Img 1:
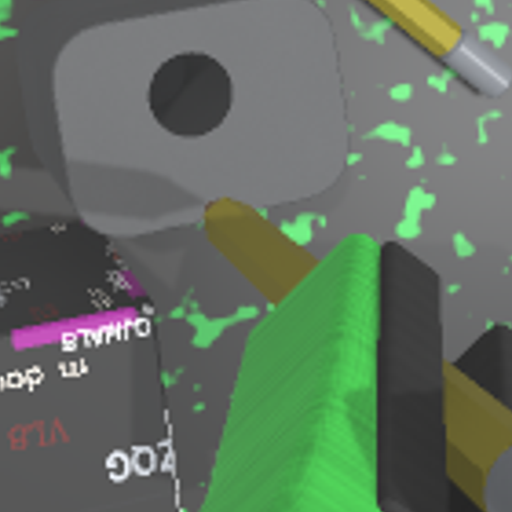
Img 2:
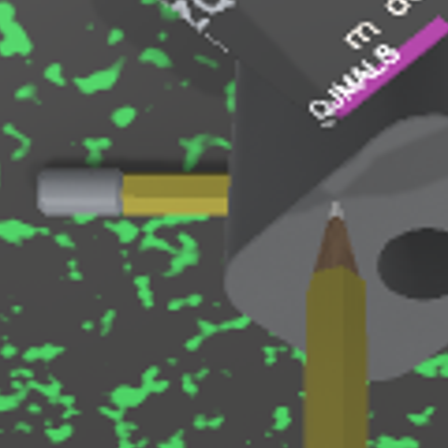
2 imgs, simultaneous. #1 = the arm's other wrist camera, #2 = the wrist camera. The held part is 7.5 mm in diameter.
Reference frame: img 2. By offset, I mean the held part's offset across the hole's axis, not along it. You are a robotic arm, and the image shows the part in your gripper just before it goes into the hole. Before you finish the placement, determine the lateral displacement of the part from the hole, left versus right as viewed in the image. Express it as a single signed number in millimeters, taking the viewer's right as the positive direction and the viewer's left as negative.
-11.3 mm
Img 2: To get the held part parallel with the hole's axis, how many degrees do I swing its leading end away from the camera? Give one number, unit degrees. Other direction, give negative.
0
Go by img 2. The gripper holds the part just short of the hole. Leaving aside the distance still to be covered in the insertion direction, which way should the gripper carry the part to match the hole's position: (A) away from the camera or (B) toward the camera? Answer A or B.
A
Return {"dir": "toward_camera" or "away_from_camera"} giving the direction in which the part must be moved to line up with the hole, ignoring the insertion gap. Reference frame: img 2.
{"dir": "away_from_camera"}
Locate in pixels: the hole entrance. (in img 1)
(191, 94)
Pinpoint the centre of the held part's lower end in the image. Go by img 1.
(206, 203)
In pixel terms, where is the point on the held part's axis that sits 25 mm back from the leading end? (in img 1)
(241, 234)
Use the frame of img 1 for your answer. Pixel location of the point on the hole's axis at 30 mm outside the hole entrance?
(231, 118)
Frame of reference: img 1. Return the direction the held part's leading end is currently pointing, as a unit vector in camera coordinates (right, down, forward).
[-0.30, -0.01, 0.95]
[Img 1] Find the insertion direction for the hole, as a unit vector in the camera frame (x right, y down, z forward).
[-0.30, -0.01, 0.95]
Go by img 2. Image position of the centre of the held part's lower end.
(335, 203)
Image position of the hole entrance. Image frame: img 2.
(425, 264)
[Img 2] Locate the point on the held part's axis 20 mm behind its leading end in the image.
(335, 314)
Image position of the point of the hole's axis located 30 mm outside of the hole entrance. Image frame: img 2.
(434, 435)
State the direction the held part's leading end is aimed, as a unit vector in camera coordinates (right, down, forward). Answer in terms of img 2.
[0.00, -0.75, 0.66]
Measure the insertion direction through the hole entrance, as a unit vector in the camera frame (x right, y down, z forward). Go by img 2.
[0.00, -0.75, 0.66]
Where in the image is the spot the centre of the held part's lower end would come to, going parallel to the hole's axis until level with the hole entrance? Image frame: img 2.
(335, 197)
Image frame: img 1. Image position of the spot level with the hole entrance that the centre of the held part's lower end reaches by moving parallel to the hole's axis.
(205, 202)
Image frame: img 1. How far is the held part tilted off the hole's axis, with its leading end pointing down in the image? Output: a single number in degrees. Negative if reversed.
0
